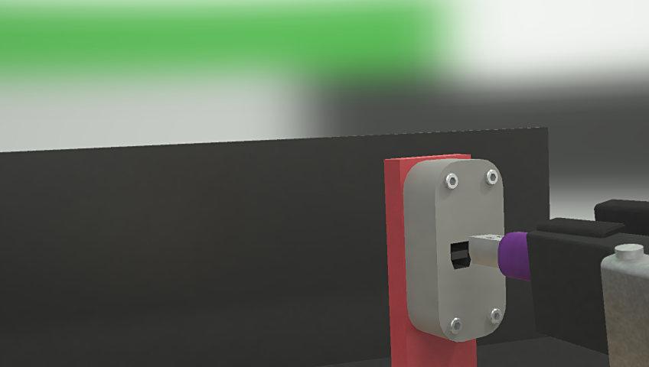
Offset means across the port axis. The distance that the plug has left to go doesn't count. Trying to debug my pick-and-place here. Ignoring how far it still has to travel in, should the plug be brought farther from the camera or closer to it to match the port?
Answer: Farther
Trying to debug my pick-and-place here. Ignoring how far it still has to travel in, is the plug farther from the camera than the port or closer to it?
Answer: Closer
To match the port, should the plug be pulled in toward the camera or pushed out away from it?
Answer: Pushed out
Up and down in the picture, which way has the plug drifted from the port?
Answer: Up
